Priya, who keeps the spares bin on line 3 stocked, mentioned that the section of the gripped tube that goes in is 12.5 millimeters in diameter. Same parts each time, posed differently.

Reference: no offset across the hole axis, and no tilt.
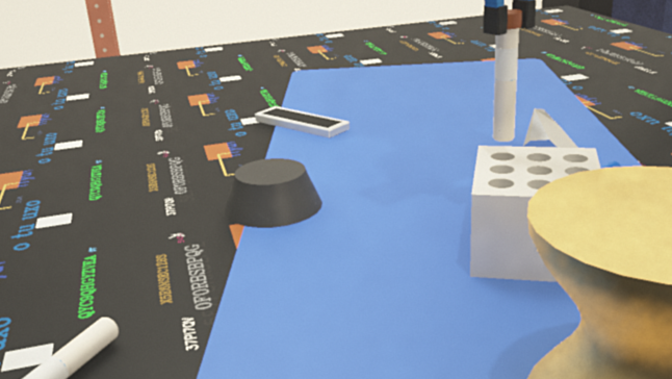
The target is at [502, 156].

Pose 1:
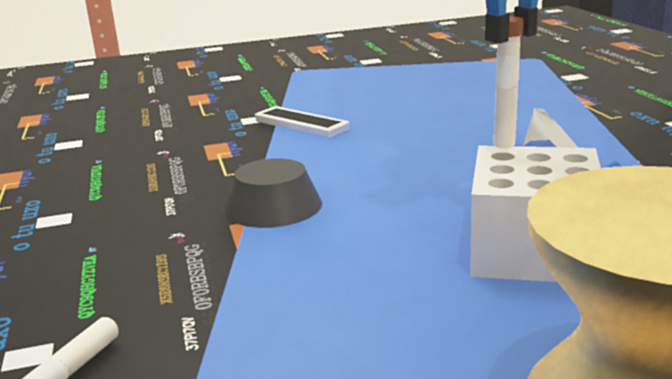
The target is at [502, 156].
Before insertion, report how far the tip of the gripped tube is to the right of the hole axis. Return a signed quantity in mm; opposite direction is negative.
0.6

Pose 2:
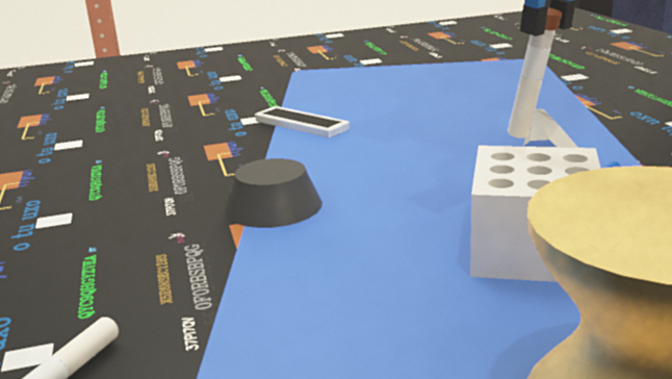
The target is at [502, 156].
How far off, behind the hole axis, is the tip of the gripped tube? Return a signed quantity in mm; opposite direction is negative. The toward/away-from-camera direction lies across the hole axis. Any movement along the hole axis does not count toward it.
4.9
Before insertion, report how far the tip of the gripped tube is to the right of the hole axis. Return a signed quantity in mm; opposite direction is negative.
8.2

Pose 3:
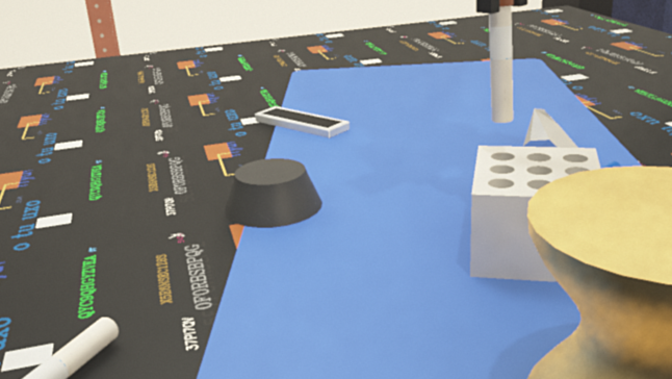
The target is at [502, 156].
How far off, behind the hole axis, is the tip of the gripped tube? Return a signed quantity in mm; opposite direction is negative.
1.2
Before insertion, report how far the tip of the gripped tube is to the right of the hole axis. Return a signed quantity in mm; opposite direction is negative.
-0.9

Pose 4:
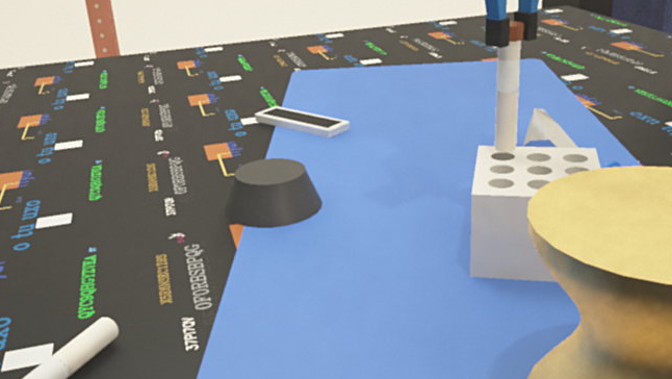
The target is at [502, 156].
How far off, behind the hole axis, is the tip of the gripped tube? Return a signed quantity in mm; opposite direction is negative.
1.2
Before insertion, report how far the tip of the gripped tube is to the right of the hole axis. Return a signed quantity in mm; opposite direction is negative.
1.3

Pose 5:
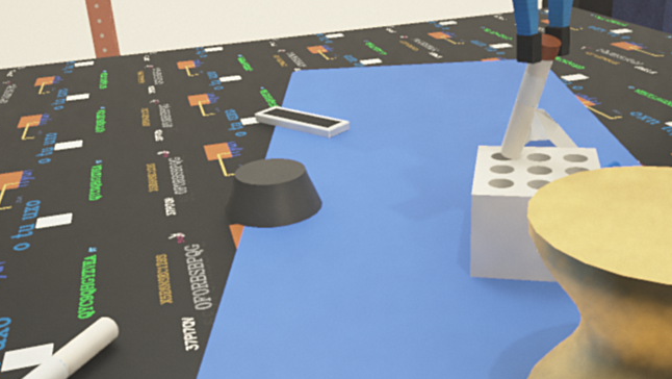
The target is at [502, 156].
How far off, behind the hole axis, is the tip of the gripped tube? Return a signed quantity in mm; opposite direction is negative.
-1.1
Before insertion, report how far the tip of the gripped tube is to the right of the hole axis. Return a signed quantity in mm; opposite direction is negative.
4.3

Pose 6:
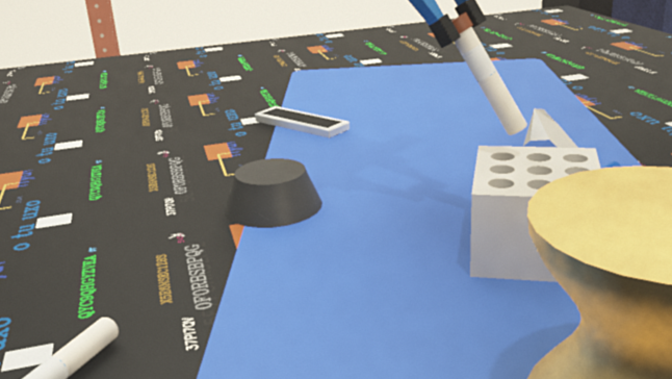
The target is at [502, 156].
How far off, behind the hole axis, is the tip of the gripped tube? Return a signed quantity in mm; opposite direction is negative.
-2.8
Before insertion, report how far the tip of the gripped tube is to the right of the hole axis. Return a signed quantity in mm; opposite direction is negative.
8.2

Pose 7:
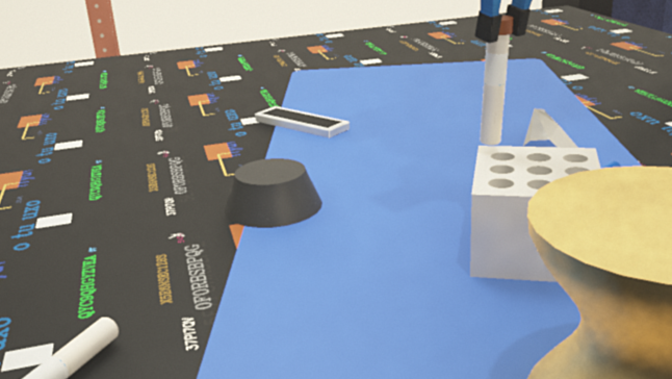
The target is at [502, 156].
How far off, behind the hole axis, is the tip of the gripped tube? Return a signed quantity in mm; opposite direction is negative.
5.3
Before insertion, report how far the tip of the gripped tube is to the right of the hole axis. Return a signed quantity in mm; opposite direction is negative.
-7.8
